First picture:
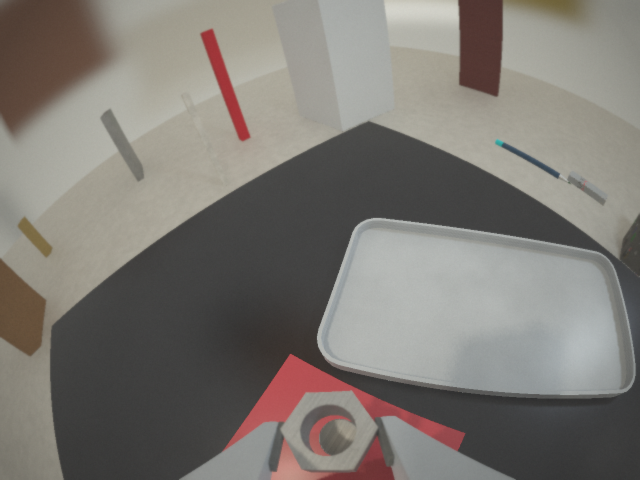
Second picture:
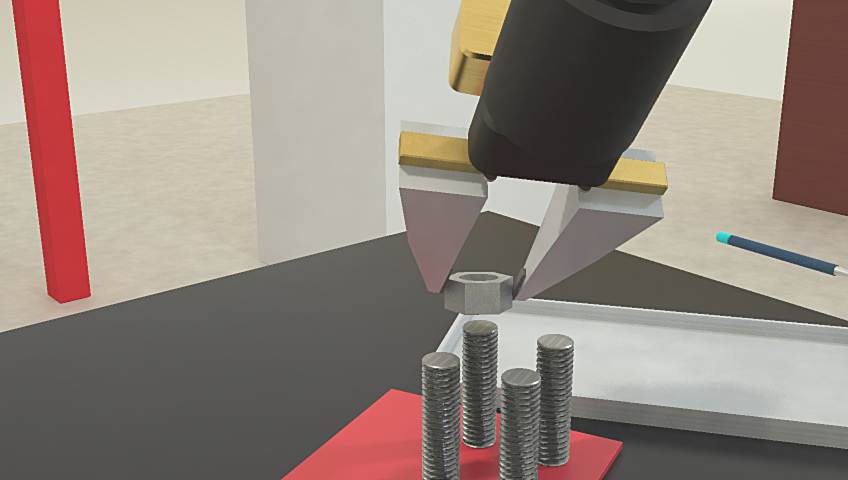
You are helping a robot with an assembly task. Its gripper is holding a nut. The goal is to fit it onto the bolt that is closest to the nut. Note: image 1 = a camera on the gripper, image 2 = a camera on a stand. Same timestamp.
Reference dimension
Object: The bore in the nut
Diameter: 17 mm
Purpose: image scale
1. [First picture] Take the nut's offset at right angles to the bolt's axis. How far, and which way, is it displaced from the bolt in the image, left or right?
0.9 mm left

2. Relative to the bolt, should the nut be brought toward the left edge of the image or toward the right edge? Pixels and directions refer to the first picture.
It should be brought toward the right edge.

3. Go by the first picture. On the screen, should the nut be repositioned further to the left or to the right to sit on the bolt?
It should be repositioned further to the right.

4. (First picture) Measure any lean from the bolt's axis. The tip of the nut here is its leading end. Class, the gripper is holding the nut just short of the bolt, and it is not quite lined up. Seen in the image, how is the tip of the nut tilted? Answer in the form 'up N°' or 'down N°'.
down 9.5°
